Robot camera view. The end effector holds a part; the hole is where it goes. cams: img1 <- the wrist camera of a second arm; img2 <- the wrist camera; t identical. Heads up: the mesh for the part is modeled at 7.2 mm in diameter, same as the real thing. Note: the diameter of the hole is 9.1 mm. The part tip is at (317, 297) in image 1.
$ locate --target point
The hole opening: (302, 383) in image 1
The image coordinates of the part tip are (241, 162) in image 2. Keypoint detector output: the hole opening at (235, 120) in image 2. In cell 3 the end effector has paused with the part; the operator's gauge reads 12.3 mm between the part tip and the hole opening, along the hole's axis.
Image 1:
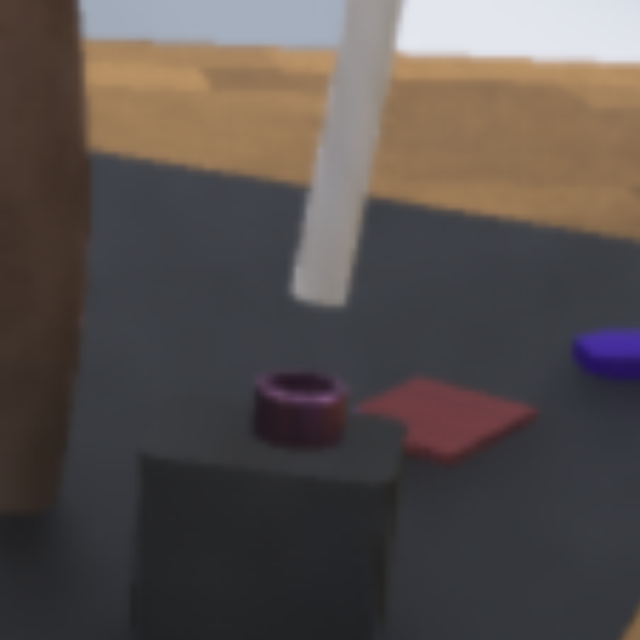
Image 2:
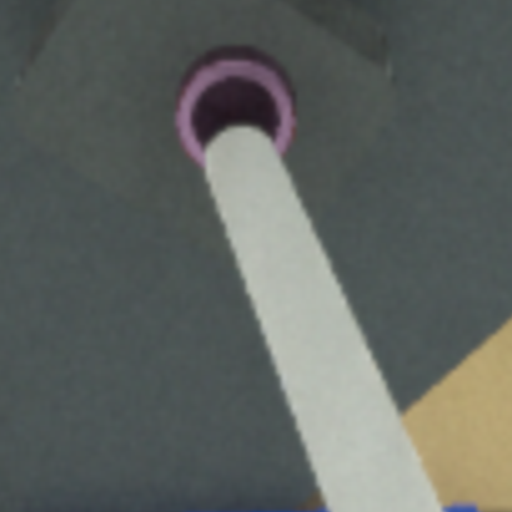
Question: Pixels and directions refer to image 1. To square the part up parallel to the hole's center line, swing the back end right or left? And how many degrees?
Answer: 6 deg left
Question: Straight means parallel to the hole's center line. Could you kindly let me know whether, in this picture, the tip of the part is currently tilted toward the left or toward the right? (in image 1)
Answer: The tip is tilted toward the left.
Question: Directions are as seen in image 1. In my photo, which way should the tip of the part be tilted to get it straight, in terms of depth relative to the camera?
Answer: Away from the camera
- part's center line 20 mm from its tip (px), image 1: (347, 145)
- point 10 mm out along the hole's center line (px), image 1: (308, 311)
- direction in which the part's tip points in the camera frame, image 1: [-0.18, 0.91, 0.38]
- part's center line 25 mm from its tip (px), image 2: (271, 234)
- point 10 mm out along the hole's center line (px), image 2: (234, 145)
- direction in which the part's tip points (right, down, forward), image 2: [-0.22, -0.32, 0.92]
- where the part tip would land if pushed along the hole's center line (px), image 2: (241, 131)
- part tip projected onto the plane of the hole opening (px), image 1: (310, 386)
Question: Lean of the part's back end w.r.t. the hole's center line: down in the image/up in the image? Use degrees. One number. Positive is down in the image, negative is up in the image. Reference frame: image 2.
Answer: 0
